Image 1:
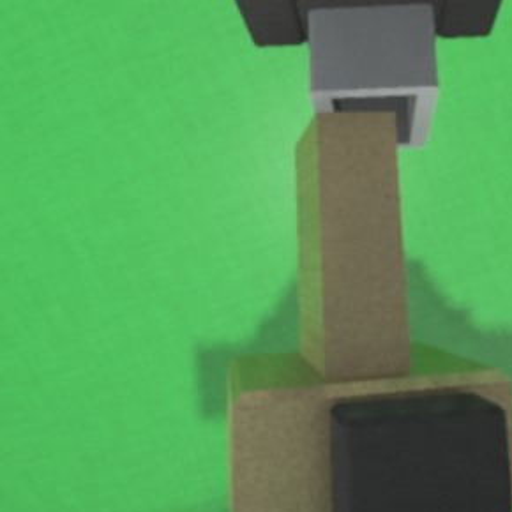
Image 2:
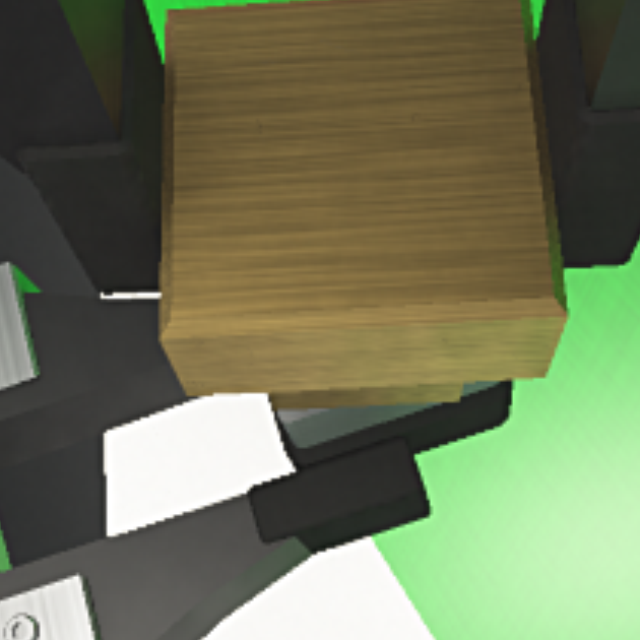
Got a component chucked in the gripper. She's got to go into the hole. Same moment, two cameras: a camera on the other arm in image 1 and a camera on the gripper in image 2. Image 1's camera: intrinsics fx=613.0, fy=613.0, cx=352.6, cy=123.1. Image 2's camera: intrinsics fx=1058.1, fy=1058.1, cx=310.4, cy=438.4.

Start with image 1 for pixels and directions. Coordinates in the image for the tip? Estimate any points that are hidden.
[339, 131]
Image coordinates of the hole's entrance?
[375, 123]
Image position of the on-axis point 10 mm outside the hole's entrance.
[378, 199]
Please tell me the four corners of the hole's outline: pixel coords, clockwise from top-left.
[330, 98], [417, 94], [410, 143], [342, 146]
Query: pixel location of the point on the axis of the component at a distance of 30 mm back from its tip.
[350, 382]
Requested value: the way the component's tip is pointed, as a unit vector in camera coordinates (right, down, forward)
[-0.05, -0.97, 0.22]
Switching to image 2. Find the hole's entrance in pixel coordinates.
[372, 328]
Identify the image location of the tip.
[364, 366]
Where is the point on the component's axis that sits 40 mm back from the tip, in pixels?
[353, 148]
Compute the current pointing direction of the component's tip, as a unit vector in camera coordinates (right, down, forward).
[0.07, 0.32, 0.94]
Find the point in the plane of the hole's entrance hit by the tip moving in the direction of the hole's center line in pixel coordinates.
[365, 371]
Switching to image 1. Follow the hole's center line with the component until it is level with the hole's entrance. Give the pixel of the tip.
[339, 120]
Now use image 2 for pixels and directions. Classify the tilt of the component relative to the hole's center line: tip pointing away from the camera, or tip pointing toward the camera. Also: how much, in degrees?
toward, 1°
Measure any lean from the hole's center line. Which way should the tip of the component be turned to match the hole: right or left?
Right
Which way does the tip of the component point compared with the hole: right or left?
Left
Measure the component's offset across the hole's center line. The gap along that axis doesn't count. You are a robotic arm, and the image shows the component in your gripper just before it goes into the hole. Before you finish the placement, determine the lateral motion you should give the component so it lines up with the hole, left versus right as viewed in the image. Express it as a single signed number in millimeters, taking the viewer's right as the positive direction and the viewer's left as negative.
+1.9 mm
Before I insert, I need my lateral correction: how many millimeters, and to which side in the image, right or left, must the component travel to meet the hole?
1.9 mm, right
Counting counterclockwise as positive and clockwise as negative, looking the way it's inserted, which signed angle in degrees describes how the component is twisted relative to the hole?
-15°
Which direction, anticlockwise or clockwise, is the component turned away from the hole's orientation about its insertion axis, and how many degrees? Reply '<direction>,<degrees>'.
clockwise,15
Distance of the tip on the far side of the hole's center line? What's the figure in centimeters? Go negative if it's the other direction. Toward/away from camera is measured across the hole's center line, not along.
-0.47
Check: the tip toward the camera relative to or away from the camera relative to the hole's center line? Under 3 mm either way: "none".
toward
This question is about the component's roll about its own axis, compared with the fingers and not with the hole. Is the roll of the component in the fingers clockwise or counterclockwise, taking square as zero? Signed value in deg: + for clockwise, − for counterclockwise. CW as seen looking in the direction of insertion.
0
